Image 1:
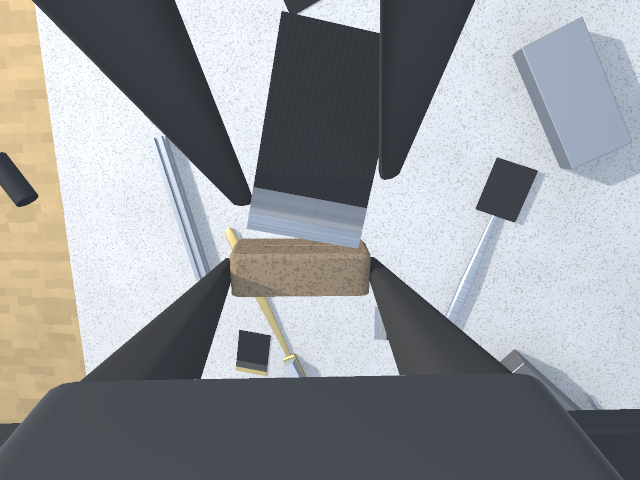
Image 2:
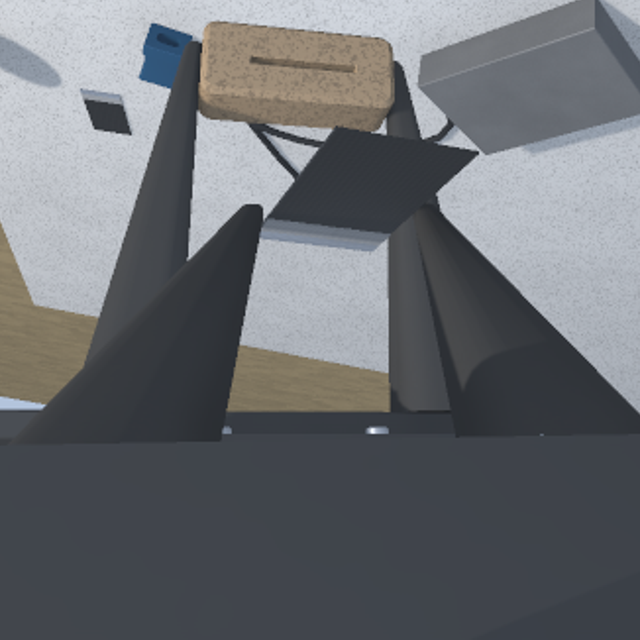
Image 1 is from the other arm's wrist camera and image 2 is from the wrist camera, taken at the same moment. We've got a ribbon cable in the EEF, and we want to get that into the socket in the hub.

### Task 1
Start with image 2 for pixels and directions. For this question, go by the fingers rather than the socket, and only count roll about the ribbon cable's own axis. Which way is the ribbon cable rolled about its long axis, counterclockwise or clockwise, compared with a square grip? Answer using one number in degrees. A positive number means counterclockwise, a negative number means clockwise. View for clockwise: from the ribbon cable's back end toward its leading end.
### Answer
+1
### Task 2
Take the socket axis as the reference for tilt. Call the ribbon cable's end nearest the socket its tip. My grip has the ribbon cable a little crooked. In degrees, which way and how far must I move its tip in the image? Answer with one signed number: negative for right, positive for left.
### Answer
-9°
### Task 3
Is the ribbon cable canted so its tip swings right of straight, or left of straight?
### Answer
Left
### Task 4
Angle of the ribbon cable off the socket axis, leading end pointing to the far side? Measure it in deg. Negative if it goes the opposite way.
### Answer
-7
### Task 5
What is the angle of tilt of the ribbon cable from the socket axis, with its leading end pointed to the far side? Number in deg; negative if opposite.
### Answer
-7
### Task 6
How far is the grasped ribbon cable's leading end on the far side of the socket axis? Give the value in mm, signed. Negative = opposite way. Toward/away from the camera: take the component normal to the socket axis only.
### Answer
-54.3
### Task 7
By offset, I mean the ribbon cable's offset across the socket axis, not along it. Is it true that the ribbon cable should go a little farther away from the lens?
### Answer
Yes
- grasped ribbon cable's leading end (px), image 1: (303, 238)
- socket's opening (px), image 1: (302, 246)
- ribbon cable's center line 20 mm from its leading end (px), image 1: (319, 154)
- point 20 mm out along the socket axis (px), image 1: (302, 193)
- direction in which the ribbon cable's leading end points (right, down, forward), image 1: [-0.19, 0.96, 0.23]
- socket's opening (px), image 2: (304, 64)
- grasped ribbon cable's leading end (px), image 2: (314, 242)
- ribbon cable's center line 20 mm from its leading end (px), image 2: (349, 205)
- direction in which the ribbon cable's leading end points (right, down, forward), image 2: [-0.40, 0.44, 0.81]
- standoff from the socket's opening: 20.5 mm
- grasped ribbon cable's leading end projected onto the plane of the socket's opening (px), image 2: (300, 270)
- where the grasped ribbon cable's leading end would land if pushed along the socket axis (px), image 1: (303, 315)
